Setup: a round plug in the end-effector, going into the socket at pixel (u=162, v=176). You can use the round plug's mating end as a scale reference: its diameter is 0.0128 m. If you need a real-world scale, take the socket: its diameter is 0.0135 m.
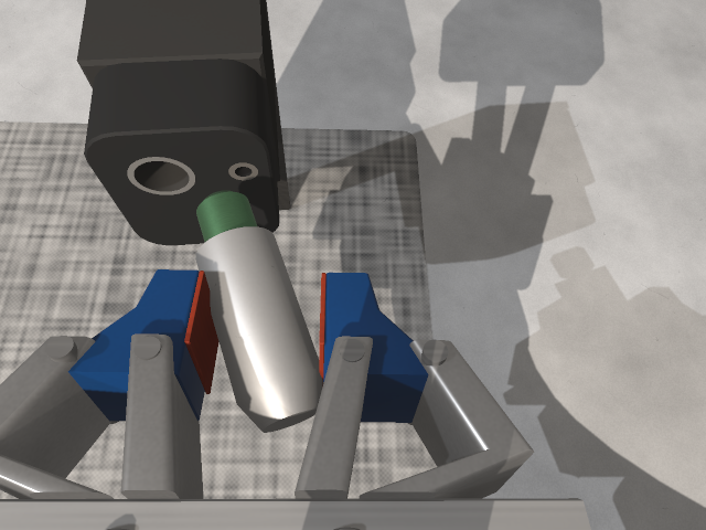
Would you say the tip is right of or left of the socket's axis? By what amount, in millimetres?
right, 14 mm
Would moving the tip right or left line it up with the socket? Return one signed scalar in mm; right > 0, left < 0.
-14
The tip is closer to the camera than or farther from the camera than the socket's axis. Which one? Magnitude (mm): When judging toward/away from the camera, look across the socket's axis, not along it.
closer, 8 mm
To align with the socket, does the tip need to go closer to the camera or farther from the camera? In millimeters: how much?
farther, 8 mm
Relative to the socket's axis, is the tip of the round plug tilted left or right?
left
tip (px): [221, 201]
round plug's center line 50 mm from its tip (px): [283, 395]
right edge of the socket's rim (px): [189, 178]
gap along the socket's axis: 12 mm
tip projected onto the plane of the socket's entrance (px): [220, 163]
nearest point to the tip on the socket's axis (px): [159, 215]
